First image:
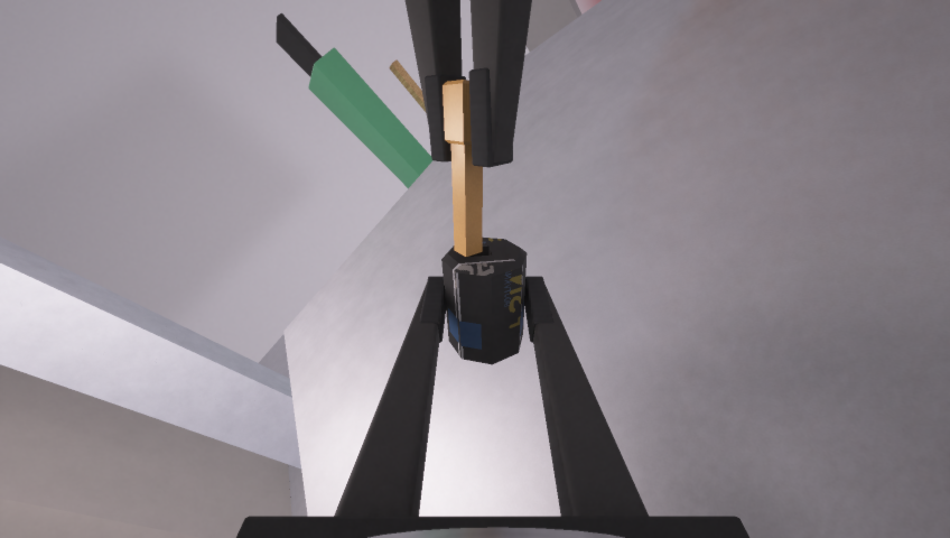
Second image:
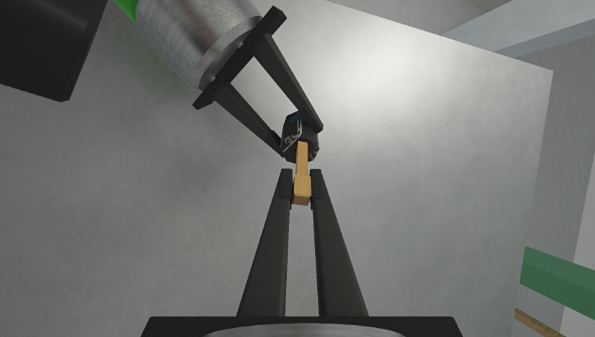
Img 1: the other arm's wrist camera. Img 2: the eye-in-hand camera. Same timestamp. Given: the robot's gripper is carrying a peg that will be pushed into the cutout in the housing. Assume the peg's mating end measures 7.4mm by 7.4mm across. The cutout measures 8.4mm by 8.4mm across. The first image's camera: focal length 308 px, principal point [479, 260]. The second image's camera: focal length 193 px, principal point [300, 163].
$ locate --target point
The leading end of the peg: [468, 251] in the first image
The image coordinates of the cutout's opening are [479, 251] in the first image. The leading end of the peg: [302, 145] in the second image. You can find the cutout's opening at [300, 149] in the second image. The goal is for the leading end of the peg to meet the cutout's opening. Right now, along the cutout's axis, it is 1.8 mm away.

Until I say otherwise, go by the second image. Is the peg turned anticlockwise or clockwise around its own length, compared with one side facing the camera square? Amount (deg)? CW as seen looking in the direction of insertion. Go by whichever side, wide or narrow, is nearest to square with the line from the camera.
Unclear from this view: probably between 21° clockwise and 12° anticlockwise. A closer look or another angle would help.
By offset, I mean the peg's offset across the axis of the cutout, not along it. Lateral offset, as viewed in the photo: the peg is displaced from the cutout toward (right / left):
Right
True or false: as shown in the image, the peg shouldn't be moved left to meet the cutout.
False
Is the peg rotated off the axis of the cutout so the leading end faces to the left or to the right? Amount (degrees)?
1° right
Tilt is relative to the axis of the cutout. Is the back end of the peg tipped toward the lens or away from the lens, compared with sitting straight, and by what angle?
Away from the lens, 2°
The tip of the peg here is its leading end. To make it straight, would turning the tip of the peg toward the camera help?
No
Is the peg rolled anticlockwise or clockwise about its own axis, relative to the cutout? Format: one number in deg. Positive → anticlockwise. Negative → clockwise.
32
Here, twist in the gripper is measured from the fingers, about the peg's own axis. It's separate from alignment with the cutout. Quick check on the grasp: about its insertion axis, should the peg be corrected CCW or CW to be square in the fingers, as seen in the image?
CCW
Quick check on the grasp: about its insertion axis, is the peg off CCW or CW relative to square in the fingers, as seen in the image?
CW
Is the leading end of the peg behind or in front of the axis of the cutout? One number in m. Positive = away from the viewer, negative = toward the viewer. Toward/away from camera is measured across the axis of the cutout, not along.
-0.0056
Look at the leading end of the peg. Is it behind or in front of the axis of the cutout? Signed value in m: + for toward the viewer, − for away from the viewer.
0.0056
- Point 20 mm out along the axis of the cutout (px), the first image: [478, 200]
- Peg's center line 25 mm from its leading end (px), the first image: [467, 183]
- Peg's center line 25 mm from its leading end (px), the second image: [301, 166]
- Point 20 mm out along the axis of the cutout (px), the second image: [301, 165]
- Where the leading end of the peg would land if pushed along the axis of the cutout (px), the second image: [301, 144]
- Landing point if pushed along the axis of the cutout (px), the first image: [468, 255]
